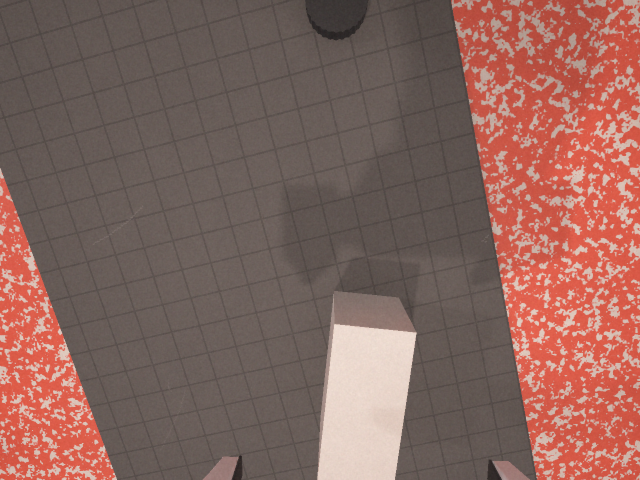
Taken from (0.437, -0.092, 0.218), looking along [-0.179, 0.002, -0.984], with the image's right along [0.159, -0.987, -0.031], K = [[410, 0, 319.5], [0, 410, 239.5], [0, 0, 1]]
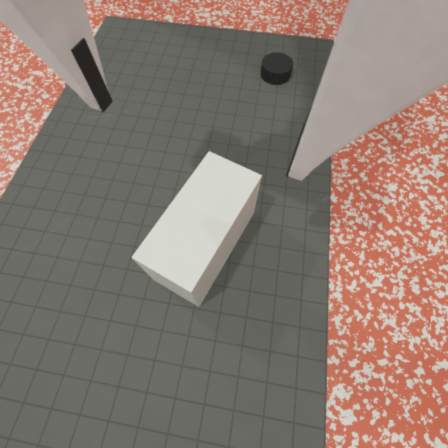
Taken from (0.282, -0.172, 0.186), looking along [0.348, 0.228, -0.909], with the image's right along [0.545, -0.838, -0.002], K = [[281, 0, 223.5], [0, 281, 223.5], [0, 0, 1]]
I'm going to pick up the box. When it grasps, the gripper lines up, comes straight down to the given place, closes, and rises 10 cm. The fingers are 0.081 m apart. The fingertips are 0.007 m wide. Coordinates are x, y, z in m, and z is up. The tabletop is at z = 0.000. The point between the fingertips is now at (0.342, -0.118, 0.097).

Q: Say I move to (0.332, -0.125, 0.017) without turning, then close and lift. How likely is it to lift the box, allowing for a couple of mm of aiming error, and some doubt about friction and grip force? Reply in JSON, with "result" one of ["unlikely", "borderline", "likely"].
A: {"result": "likely"}

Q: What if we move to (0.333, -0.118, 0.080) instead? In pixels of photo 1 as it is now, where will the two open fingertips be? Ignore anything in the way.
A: (249, 453) and (464, 456)

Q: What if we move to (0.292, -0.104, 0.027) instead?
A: (233, 447) and (388, 450)

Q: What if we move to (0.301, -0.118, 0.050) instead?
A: (253, 470) and (428, 472)

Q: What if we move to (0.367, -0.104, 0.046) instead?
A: (243, 329) and (426, 330)
